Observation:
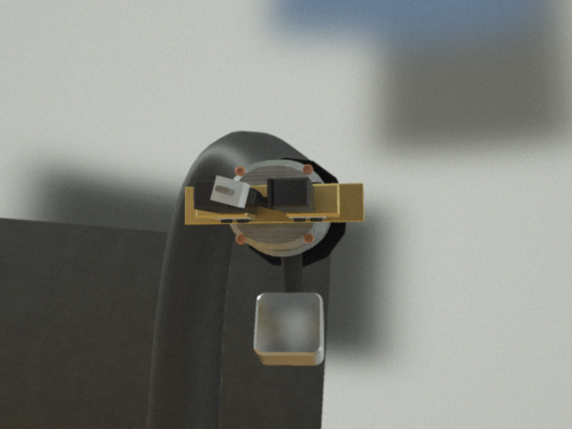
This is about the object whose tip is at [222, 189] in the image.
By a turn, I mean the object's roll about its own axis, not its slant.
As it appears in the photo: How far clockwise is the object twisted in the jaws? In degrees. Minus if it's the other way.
15.7
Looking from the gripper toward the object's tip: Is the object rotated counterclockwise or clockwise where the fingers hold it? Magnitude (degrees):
Counterclockwise, 15.7°
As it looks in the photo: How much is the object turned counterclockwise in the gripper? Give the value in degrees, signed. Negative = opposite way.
-15.7
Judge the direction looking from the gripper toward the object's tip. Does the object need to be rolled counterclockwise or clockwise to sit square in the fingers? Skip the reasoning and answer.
Clockwise
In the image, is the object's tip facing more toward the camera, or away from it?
Toward
